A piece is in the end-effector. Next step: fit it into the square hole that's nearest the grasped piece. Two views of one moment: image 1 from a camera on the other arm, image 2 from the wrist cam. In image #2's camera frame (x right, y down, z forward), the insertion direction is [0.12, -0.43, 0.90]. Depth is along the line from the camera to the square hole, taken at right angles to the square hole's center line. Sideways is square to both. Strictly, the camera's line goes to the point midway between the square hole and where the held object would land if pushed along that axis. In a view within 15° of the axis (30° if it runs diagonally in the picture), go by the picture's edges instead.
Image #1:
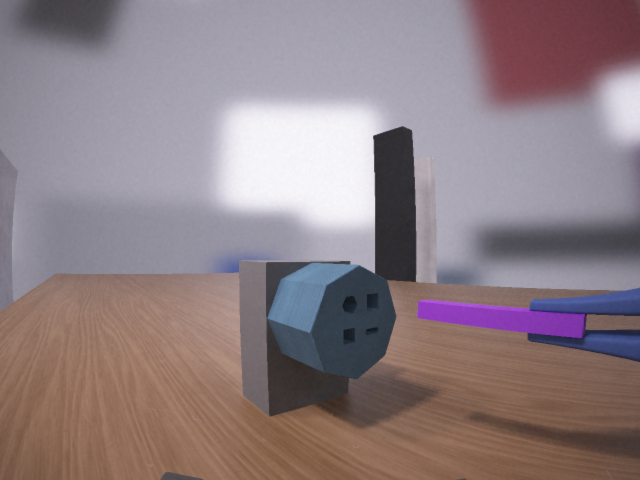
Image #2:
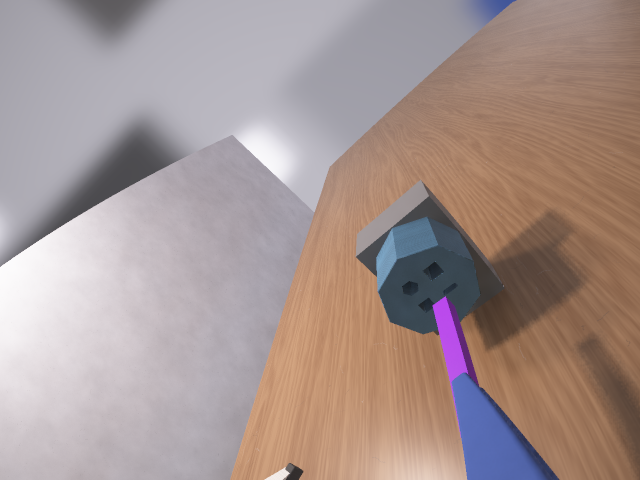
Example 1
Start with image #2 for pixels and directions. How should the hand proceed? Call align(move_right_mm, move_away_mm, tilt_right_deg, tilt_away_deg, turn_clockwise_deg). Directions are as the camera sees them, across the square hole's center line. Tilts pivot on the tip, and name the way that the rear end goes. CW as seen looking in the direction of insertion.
align(0.0, -0.1, 0, 0, 0)
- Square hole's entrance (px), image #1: [372, 301]
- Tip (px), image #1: [422, 308]
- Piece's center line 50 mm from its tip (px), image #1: [522, 319]
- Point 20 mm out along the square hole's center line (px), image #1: [401, 305]
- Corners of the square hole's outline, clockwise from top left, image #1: [367, 294], [378, 293], [378, 308], [366, 310]
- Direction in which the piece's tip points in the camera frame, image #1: [-0.61, 0.03, 0.79]
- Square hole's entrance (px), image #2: [433, 271]
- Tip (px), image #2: [443, 305]
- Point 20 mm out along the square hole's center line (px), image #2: [439, 291]
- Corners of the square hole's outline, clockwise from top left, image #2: [422, 271], [434, 261], [444, 271], [431, 280]
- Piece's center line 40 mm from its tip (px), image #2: [459, 363]
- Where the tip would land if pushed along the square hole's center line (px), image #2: [433, 271]
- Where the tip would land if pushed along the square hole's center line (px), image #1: [372, 301]
